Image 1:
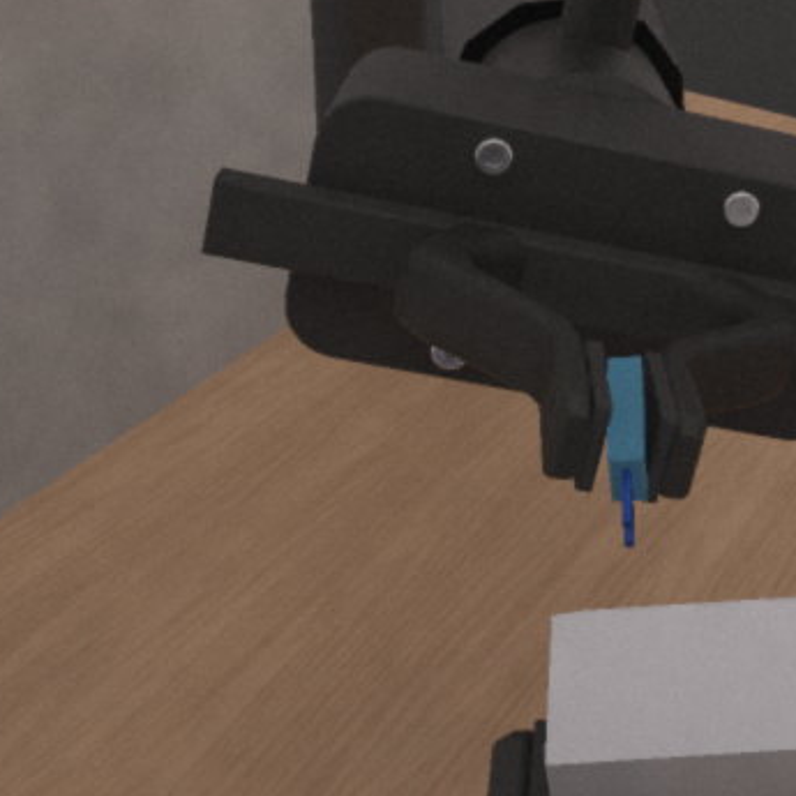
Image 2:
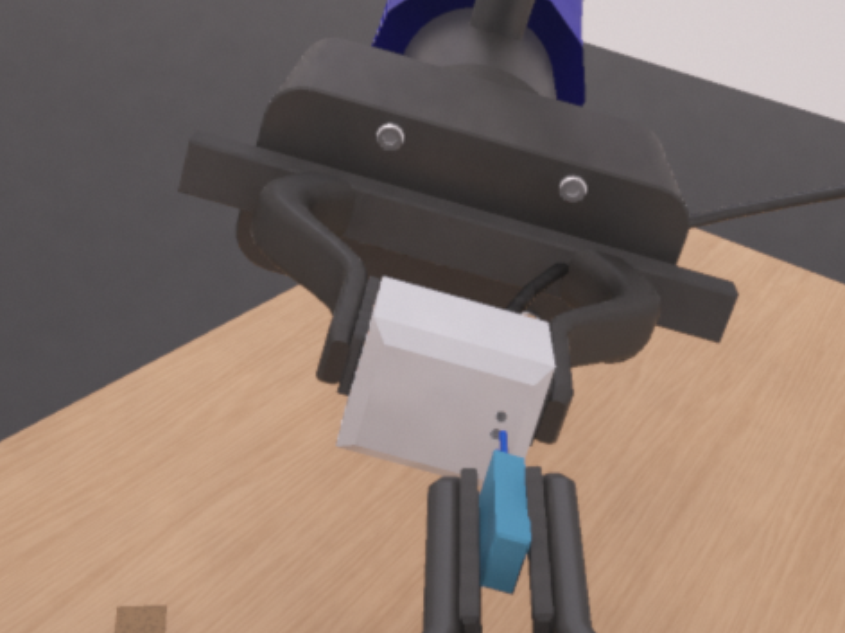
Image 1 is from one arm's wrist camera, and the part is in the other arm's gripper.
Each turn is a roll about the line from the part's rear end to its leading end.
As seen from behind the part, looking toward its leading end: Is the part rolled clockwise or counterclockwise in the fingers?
clockwise
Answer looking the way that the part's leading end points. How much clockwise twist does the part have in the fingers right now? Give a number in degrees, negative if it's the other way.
+19
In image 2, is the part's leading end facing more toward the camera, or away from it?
away
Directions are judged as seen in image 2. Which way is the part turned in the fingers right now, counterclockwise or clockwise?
clockwise
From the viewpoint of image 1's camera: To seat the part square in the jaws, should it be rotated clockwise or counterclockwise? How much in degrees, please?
19 degrees clockwise
